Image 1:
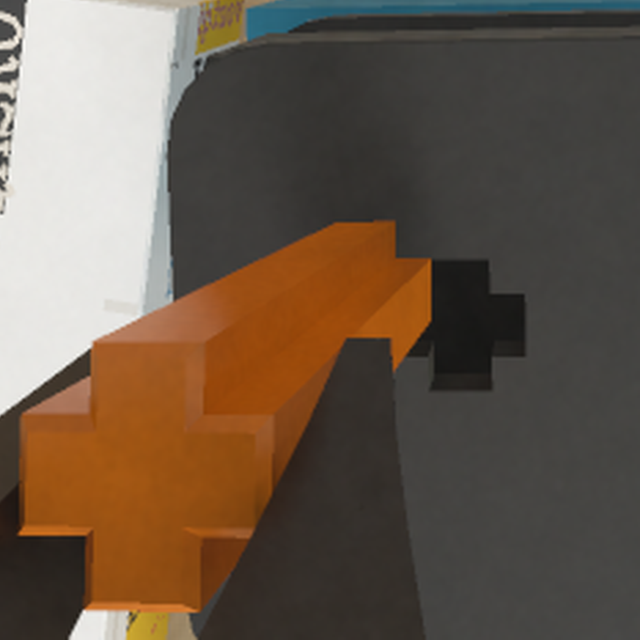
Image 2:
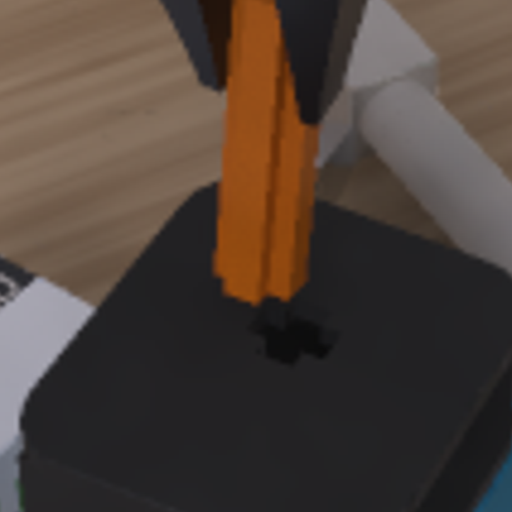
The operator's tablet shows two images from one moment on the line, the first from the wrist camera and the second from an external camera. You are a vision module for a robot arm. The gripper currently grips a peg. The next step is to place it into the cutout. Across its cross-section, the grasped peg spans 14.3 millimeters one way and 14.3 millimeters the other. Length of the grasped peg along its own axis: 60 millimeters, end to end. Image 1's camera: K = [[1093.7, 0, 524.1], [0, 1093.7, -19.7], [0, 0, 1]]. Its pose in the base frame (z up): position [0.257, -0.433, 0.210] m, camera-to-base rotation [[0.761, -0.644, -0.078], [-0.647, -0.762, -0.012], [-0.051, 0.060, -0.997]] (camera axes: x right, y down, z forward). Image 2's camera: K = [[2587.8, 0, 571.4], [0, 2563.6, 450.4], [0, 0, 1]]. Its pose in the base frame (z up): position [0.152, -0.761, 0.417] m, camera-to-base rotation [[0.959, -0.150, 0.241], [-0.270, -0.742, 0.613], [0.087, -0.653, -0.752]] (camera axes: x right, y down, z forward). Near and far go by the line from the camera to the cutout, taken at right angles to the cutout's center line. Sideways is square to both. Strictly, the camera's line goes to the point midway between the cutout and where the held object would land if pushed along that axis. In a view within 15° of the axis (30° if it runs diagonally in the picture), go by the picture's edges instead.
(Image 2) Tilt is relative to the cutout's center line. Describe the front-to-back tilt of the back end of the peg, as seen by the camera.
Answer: Leaning away from the camera
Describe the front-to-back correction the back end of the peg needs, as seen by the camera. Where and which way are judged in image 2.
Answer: Leaning toward the camera
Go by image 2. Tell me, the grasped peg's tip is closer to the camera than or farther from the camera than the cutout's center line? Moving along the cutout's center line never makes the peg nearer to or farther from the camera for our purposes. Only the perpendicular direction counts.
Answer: farther
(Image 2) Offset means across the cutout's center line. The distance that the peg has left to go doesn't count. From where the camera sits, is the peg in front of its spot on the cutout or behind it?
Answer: behind
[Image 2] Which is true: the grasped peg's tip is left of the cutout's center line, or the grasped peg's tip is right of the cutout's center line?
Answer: left
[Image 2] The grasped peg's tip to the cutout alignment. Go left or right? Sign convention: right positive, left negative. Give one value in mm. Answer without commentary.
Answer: 6
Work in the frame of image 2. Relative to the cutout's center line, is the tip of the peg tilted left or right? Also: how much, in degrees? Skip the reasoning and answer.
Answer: 4° left
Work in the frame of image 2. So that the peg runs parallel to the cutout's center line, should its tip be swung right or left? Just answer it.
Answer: right
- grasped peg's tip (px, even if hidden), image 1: (367, 287)
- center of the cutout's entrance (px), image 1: (458, 325)
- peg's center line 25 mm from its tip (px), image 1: (308, 337)
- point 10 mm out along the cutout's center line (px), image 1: (448, 362)
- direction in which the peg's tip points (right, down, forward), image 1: [0.06, 0.11, 0.99]
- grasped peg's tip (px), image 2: (259, 281)
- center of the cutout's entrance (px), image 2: (294, 331)
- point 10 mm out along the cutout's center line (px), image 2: (294, 291)
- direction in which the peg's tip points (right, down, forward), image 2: [-0.14, 0.76, 0.64]
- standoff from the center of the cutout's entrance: 3 mm
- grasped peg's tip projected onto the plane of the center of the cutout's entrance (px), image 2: (259, 293)
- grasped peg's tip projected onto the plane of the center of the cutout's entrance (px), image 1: (373, 278)
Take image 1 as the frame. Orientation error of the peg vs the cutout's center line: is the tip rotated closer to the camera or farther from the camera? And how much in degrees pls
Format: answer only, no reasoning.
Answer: 8° farther
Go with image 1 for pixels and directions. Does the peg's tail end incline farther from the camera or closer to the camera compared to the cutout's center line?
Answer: closer
